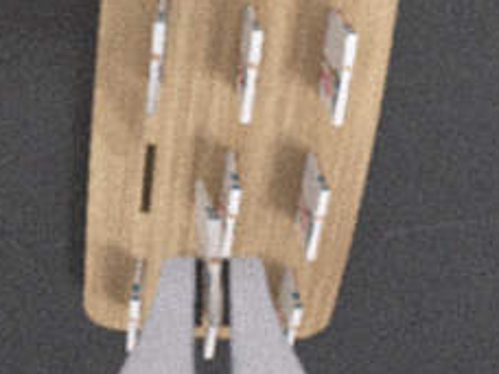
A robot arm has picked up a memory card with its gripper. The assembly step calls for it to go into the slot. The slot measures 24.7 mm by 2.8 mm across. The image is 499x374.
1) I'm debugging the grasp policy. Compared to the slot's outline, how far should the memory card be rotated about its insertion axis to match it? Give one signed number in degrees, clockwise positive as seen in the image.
6°
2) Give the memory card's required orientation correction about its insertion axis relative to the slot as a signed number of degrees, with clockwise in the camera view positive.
6°
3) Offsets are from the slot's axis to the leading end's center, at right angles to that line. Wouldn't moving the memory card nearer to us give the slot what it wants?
No
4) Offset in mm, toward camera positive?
7.8 mm
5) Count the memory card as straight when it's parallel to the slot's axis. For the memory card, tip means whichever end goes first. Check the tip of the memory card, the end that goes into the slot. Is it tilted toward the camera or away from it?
Away from it
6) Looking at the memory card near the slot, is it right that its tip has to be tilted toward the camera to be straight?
Yes
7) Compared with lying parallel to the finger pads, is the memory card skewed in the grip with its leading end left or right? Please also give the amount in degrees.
left, 6 degrees
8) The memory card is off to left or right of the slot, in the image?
Right
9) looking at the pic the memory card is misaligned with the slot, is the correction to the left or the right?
to the left
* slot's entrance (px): (147, 180)
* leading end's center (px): (200, 226)
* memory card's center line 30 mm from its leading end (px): (214, 271)
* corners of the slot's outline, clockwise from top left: (145, 143), (156, 144), (149, 213), (139, 212)
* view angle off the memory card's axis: 18 degrees
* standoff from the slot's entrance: 31.1 mm
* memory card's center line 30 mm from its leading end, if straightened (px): (201, 312)
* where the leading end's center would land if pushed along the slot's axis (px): (200, 161)
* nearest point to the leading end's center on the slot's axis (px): (137, 245)
